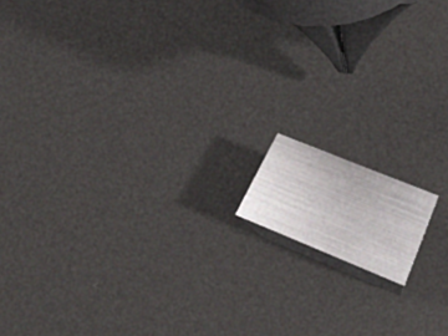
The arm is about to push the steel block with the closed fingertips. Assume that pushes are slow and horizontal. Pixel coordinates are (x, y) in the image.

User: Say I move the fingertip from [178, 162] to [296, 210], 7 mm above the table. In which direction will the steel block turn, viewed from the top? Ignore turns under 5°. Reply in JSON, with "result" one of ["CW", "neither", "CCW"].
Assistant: {"result": "neither"}

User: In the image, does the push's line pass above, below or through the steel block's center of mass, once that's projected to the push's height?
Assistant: Through it

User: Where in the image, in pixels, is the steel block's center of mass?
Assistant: [342, 219]

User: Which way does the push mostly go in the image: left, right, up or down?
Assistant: right
